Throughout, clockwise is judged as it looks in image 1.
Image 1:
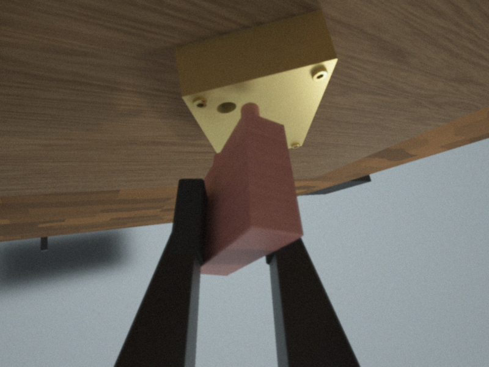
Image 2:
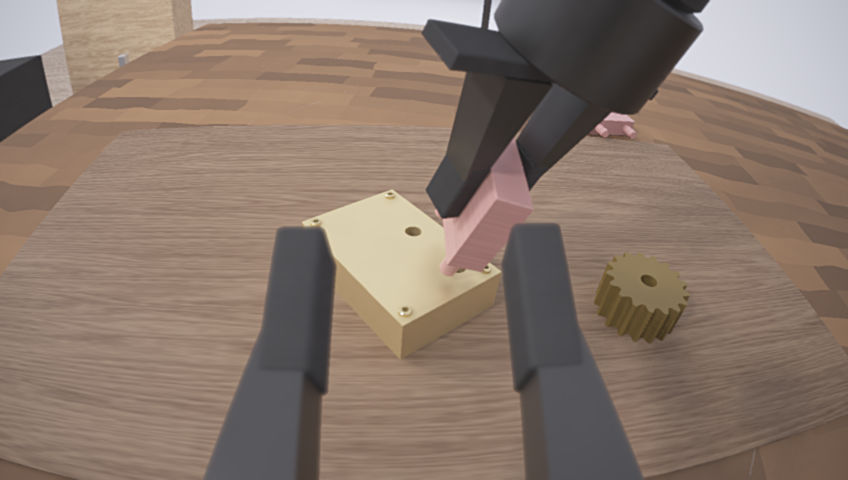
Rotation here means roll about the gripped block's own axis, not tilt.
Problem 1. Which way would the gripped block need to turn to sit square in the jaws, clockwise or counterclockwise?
Counterclockwise
